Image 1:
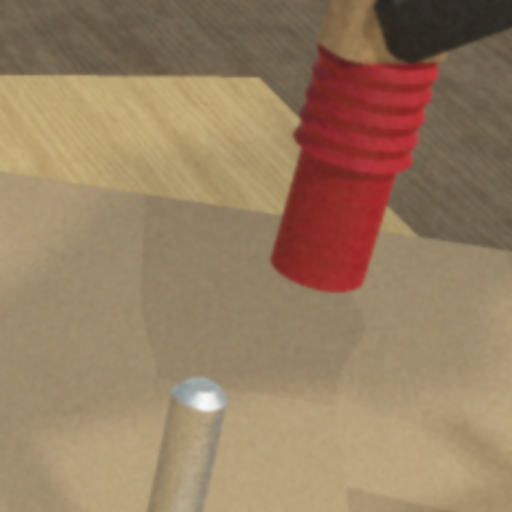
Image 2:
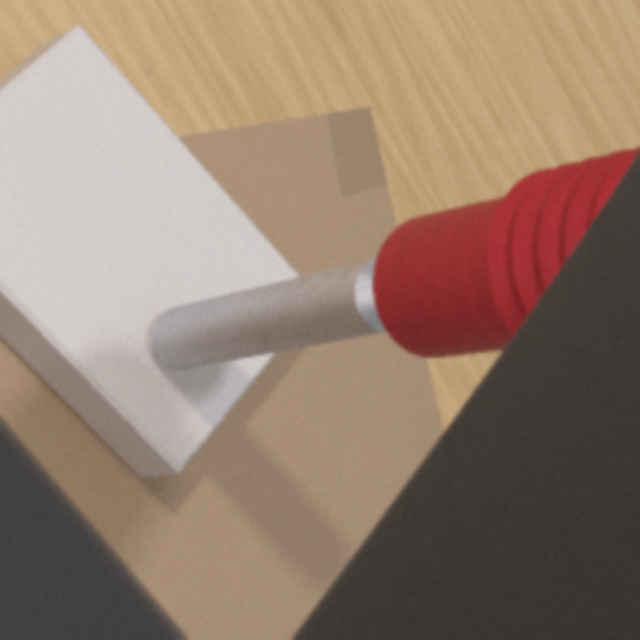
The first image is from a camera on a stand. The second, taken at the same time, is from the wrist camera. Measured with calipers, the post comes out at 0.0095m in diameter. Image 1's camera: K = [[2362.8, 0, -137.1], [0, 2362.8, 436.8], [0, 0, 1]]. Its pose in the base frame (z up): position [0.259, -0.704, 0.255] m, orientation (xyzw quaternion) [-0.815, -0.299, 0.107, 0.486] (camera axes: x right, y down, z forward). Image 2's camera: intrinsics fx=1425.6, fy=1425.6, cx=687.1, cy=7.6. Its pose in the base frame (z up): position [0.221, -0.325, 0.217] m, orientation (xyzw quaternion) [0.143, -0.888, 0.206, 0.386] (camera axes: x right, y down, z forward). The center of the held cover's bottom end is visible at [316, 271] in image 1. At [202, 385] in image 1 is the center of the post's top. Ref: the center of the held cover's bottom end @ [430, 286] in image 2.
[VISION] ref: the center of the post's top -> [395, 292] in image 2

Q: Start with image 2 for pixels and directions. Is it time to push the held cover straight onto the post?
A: Not yet. Swing the held cover's tail end 2.6° away from the camera, pivoting on its leading end. Move the held cover 14.2 mm away from the camera. Then slide it straight on.

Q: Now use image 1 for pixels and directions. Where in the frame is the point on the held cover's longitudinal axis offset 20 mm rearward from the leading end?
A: [349, 159]

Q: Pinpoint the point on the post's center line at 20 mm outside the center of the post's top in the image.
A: [225, 280]

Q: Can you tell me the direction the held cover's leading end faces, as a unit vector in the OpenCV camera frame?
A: [-0.16, 0.86, 0.49]

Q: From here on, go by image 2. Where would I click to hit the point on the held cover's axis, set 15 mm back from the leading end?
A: [517, 270]

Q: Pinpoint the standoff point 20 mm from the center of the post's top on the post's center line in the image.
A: [498, 270]

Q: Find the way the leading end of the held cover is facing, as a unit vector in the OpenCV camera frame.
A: [-0.72, 0.23, 0.66]

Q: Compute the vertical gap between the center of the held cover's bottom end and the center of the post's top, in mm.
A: 24.5

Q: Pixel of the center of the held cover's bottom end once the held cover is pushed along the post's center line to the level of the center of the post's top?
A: [302, 313]

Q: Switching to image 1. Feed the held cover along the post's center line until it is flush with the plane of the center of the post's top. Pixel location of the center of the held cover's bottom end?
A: [285, 400]
